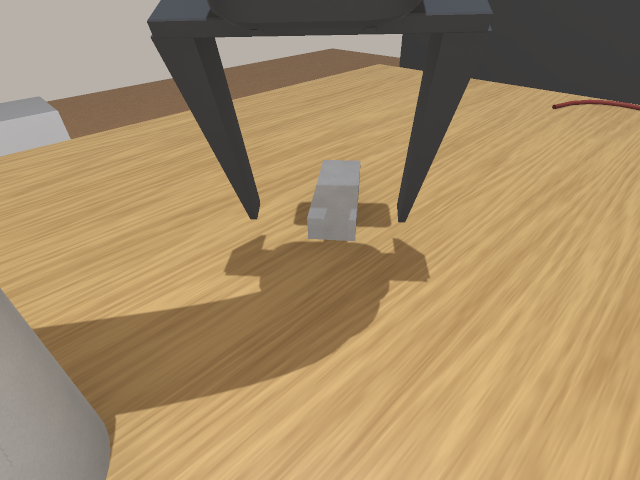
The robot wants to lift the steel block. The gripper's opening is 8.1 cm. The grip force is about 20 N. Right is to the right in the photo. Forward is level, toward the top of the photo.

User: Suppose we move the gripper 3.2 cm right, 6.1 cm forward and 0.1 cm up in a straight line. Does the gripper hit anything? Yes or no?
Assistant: No
